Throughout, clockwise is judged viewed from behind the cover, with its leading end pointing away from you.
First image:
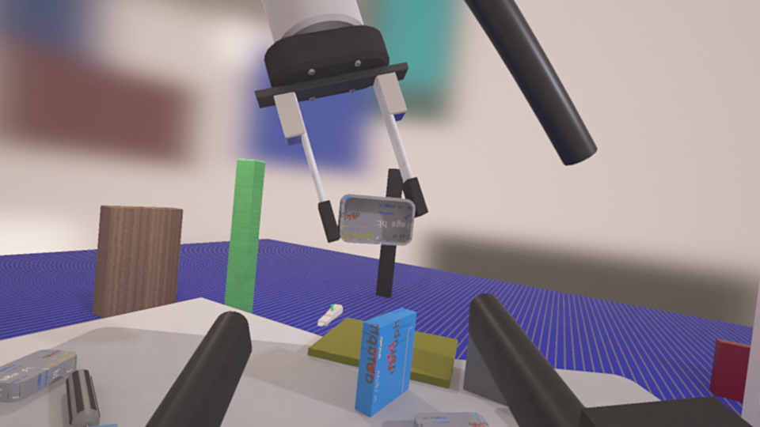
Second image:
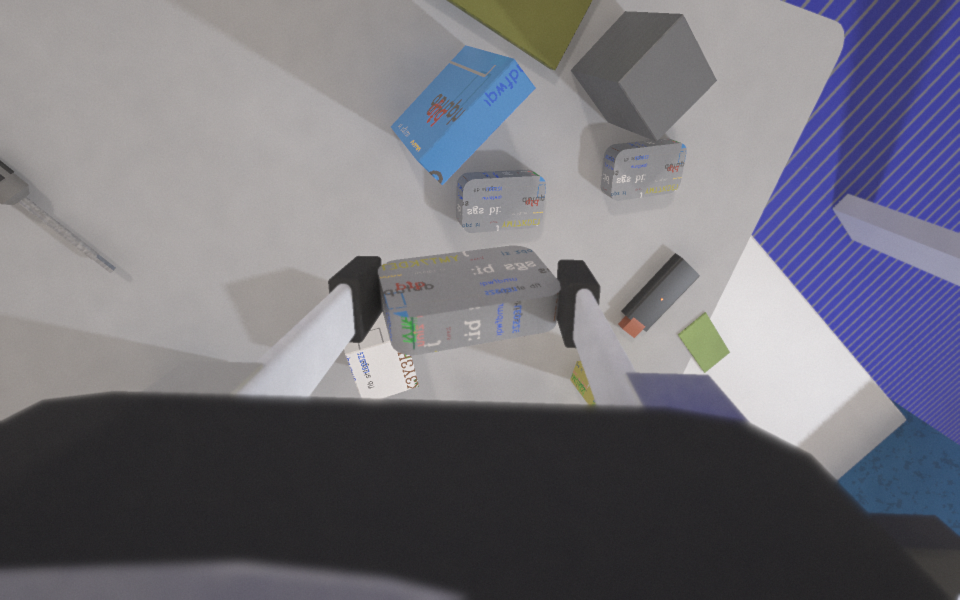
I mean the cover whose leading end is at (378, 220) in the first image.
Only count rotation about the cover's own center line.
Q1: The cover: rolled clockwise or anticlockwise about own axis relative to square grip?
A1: Anticlockwise
